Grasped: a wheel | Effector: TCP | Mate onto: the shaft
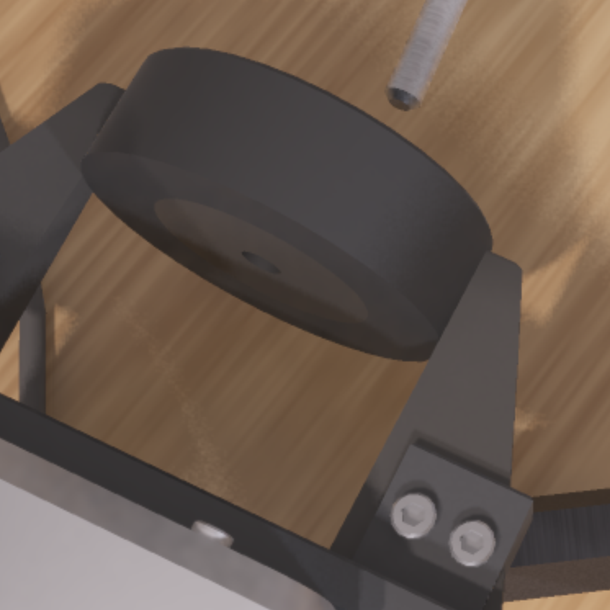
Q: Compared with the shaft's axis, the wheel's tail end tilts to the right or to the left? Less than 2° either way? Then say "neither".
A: Left
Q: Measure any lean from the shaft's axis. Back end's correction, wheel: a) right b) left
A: a
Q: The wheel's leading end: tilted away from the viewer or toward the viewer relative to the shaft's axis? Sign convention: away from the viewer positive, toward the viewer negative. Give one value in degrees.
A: -2
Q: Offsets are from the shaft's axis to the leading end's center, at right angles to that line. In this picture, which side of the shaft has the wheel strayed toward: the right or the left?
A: It has strayed toward the left.
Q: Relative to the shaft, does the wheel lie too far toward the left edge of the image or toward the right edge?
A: It lies too far toward the left edge.
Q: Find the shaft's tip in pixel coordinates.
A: (399, 104)
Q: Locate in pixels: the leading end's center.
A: (319, 159)
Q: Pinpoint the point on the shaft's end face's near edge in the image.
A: (401, 101)
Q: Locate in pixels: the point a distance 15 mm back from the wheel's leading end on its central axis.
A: (267, 251)
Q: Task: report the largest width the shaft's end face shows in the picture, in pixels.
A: 23 px
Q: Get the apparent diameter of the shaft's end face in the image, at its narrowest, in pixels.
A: 9 px
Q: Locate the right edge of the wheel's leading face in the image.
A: (490, 251)
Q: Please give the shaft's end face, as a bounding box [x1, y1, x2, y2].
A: [388, 98, 409, 111]
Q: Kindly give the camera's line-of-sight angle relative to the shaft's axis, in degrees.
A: 68°
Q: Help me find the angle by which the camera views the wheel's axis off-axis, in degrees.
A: 72°
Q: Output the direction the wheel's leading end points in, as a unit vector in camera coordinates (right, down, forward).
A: [0.42, -0.84, 0.36]
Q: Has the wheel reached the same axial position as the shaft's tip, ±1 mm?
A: No
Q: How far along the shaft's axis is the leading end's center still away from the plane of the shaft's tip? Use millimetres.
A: 11.7 mm
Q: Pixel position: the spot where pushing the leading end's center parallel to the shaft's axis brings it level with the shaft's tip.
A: (352, 87)
